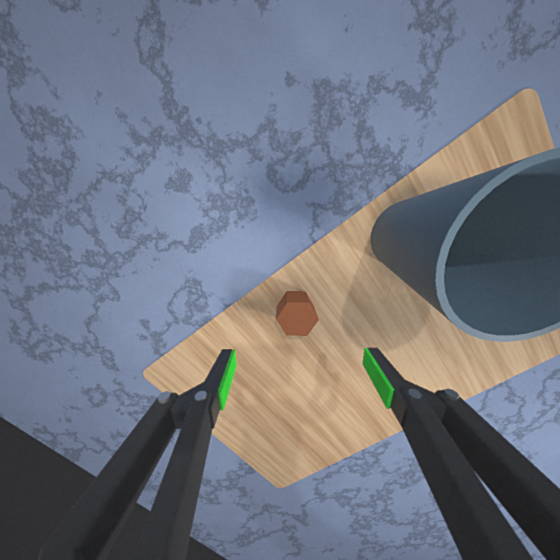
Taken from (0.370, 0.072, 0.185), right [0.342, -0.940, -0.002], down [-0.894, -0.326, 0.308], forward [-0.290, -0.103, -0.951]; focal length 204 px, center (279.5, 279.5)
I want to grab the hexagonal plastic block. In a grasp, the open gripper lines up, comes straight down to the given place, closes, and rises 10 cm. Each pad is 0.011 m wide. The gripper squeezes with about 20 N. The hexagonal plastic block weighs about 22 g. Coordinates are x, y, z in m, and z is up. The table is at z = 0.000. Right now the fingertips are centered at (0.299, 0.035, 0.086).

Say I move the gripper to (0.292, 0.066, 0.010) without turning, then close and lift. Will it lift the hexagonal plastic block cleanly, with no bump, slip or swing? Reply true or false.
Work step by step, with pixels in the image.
Open fingertips: (218, 298) and (297, 297)
Their height above the table: 0.010 m
Way in: a finger hits the hexagonal plastic block at (299, 302).
Answer: false

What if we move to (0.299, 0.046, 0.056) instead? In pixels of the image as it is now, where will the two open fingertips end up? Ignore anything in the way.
(229, 324) and (332, 323)

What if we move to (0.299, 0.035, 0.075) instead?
(239, 345) and (356, 344)

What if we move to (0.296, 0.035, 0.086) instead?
(234, 361) and (360, 360)

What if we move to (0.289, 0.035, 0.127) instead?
(208, 443) and (389, 442)

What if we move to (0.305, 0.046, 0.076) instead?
(225, 333) and (345, 332)

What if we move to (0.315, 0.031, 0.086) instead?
(250, 337) and (382, 335)

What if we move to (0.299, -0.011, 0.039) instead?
(301, 335) and (391, 334)

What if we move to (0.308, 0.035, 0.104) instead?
(233, 367) and (385, 366)
